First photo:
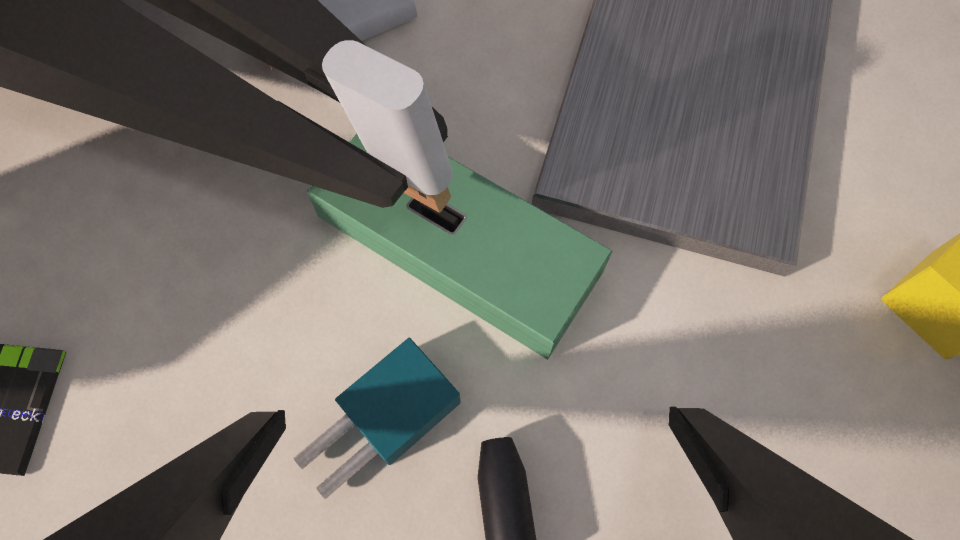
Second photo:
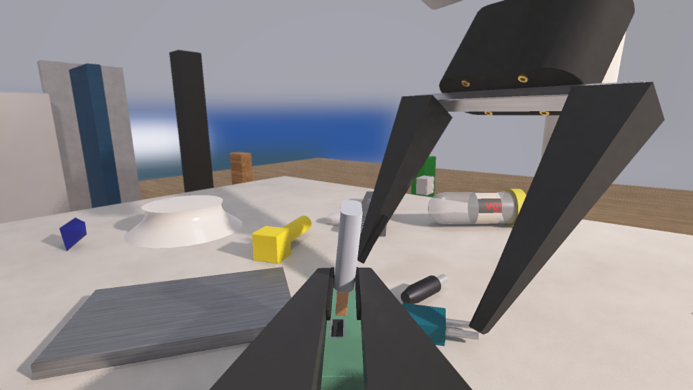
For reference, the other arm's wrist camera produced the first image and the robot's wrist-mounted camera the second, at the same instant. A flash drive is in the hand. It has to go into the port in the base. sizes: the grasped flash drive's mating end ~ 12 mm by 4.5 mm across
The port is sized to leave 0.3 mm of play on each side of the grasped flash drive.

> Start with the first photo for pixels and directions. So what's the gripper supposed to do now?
Tilt the flash drive's tail end 7.1° right, pivoting on its leading end. Move the flash drive 2.3 mm right. Then push it straight in.

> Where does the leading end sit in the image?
(423, 192)

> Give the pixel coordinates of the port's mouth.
(436, 211)

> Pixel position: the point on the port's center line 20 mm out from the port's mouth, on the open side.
(431, 166)

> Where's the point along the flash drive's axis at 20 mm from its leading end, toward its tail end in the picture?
(403, 146)

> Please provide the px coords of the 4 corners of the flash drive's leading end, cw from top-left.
(406, 172), (451, 197), (440, 213), (395, 188)

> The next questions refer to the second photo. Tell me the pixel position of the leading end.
(341, 307)

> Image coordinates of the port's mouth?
(337, 327)

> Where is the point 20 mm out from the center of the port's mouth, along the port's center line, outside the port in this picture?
(336, 283)

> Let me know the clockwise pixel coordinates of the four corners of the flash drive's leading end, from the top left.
(336, 298), (346, 299), (346, 316), (335, 315)

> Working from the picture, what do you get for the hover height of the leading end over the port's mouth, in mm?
10.3 mm

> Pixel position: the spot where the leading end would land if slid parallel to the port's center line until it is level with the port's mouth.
(341, 329)

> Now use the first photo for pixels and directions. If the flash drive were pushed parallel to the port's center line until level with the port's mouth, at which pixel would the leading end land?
(426, 214)

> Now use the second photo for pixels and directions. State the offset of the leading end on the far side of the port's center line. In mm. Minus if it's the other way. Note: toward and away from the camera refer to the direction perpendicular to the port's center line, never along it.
-1.5

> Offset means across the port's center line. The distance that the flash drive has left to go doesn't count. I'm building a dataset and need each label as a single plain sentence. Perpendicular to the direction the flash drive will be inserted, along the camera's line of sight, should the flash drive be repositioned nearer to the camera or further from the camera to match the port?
It should be repositioned further from the camera.

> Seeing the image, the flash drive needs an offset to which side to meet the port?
The left

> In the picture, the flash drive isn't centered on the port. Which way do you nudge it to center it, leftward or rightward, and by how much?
Leftward, 1.8 mm
